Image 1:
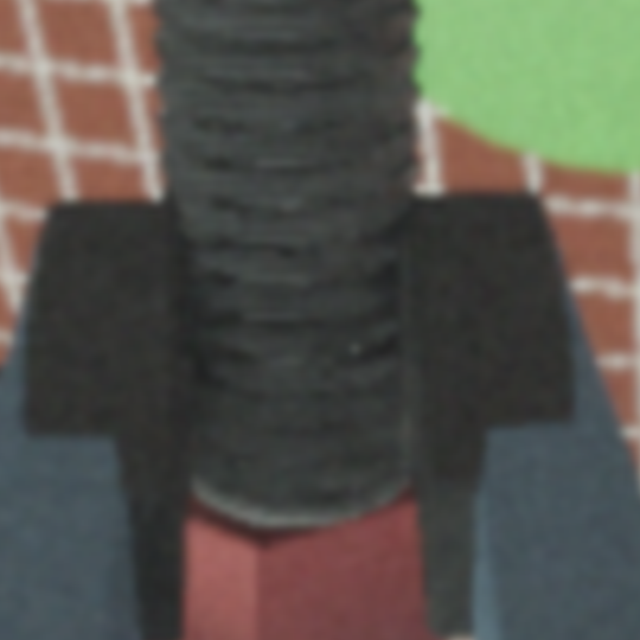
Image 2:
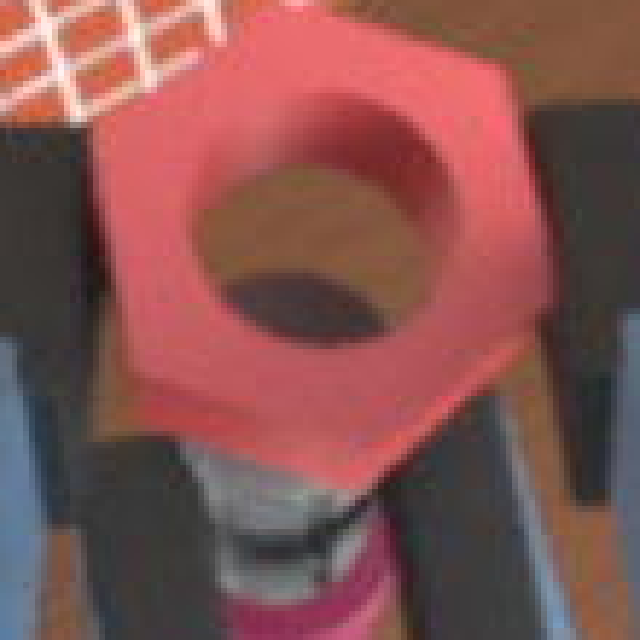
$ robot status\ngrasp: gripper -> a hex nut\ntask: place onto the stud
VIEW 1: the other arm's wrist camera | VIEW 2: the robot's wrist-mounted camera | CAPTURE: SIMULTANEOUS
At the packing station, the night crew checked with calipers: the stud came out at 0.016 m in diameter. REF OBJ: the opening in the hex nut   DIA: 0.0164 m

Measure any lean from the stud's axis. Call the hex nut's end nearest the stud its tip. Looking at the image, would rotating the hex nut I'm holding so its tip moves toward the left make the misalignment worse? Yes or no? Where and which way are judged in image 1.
No
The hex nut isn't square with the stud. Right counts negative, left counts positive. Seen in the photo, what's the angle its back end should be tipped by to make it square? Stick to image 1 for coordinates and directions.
-3°
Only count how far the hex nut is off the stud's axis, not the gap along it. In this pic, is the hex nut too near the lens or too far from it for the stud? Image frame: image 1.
Too far
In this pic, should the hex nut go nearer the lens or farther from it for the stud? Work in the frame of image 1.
Nearer
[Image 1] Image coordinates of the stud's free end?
(299, 458)
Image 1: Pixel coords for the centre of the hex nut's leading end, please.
(267, 416)
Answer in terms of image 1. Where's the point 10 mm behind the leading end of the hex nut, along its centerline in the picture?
(264, 533)
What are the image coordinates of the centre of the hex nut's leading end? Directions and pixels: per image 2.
(305, 281)
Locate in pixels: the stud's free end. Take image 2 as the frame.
(289, 379)
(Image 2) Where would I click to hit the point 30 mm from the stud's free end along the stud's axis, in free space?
(304, 236)
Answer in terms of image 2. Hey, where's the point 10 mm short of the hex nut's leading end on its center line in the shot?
(319, 234)
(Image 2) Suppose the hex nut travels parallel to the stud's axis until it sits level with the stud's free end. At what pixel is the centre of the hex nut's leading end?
(304, 285)
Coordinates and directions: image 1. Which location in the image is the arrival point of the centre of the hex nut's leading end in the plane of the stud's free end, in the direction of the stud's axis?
(266, 405)
